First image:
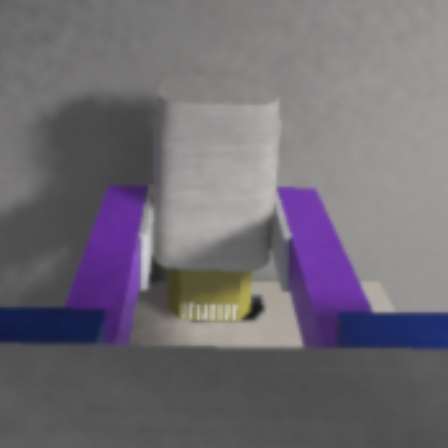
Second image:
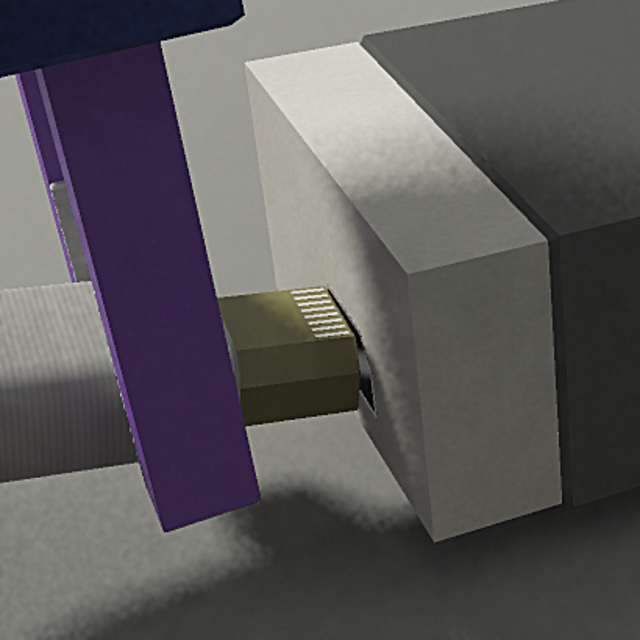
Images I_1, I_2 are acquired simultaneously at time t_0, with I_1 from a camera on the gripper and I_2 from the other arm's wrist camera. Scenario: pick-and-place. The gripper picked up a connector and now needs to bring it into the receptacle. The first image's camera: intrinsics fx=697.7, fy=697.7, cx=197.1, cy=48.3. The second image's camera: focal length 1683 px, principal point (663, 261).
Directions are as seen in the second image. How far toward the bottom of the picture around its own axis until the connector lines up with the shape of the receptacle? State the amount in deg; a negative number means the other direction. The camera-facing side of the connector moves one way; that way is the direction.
-2.5
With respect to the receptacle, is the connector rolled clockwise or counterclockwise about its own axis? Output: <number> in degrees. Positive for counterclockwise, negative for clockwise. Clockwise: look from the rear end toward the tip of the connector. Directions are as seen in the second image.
-2.5
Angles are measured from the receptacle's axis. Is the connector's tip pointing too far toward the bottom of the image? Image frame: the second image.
Yes
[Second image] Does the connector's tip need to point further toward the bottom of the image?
No
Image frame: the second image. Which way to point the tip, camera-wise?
Toward the camera.
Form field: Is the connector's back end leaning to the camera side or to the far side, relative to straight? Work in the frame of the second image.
The back end leans 3.6° to the camera side.
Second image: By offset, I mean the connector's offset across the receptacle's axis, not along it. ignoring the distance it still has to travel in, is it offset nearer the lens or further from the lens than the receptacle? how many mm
nearer the lens, 3.6 mm
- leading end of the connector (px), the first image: (208, 307)
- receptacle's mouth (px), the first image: (222, 308)
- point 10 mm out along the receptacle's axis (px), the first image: (223, 261)
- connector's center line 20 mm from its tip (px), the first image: (212, 217)
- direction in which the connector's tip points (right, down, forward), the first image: [-0.03, 0.94, 0.34]
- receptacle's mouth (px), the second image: (348, 344)
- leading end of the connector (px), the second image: (339, 341)
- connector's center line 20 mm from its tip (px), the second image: (146, 365)
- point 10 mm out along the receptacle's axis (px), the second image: (257, 366)
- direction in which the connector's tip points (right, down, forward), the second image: [0.89, -0.10, 0.44]
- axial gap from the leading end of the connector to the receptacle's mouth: 1.6 mm
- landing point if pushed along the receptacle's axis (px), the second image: (353, 337)
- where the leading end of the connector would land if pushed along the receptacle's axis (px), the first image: (208, 315)
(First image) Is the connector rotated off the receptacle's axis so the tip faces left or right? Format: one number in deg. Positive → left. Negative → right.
+1.1
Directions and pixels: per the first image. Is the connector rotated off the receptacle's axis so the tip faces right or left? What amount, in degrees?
1.1° left
